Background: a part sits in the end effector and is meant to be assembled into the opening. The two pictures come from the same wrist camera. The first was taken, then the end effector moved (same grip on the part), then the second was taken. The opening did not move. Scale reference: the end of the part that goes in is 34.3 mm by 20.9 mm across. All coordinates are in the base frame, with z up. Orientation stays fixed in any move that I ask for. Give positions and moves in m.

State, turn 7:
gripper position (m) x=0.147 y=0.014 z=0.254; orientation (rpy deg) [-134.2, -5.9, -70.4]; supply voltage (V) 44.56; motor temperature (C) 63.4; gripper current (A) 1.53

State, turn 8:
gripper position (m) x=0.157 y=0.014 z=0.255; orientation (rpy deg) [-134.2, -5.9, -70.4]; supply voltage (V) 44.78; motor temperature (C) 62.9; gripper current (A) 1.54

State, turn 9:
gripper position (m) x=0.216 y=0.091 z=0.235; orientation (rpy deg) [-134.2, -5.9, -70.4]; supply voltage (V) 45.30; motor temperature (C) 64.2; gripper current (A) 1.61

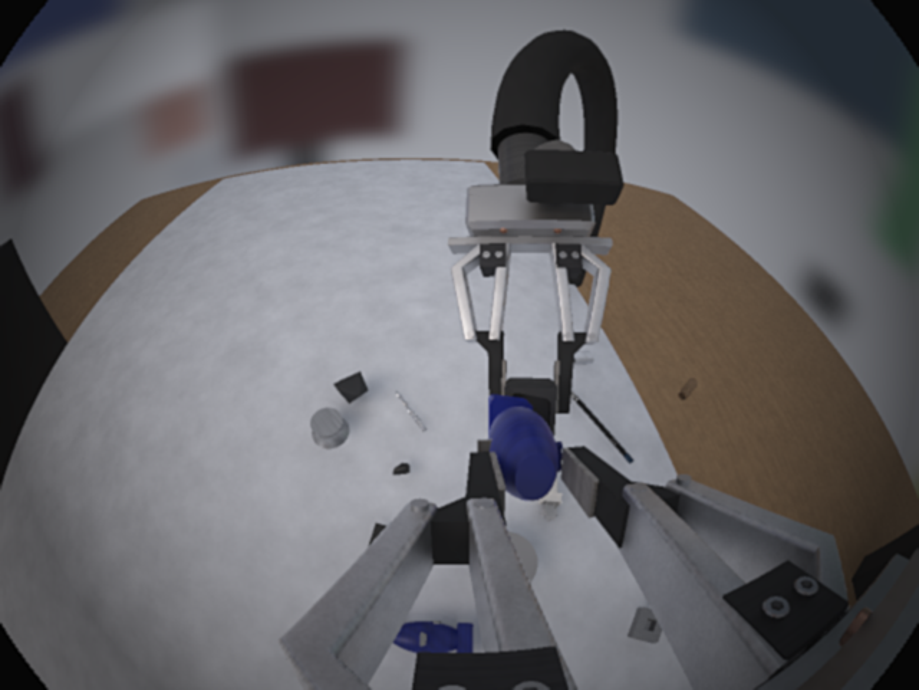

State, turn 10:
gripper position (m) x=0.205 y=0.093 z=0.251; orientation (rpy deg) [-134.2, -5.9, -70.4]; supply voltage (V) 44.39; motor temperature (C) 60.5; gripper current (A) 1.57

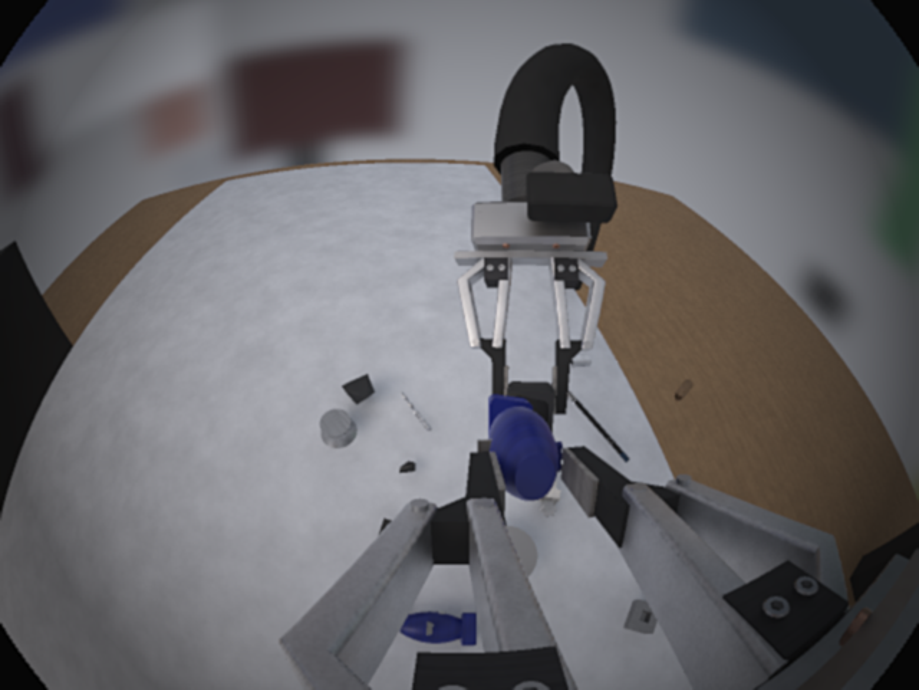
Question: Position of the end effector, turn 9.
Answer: x=0.216 y=0.091 z=0.235
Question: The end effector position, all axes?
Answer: x=0.205 y=0.093 z=0.251
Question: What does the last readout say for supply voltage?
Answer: 44.39 V
